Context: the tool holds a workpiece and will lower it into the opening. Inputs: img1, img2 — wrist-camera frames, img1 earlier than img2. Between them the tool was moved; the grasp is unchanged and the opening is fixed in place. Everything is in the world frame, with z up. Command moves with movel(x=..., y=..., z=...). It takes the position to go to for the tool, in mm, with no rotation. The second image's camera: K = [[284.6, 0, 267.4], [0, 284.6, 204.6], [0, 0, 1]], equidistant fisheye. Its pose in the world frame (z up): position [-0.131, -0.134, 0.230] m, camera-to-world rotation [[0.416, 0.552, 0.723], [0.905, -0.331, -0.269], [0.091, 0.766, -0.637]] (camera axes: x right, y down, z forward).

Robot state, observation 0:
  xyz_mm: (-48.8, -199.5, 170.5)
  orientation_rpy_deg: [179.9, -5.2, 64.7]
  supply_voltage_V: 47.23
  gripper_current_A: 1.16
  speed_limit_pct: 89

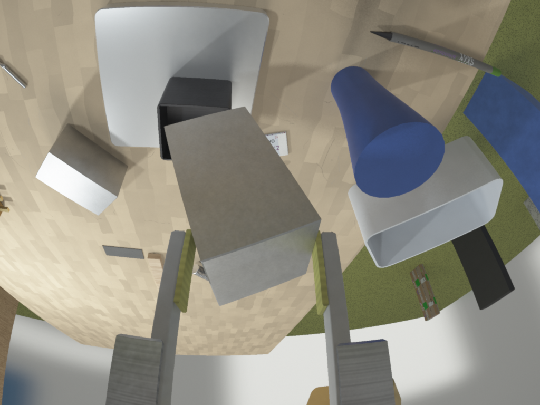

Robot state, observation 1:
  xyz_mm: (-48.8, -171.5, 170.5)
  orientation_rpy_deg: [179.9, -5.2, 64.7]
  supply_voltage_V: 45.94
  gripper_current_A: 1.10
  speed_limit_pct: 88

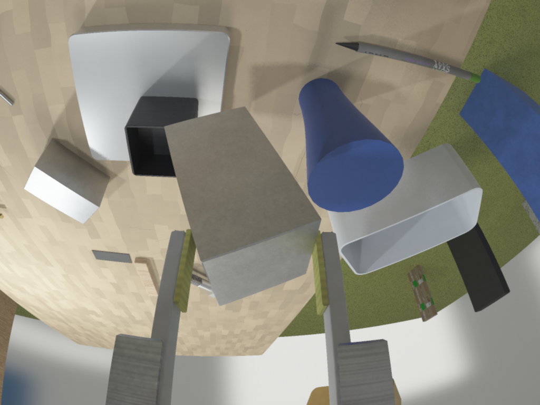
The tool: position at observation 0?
(-48.8, -199.5, 170.5)
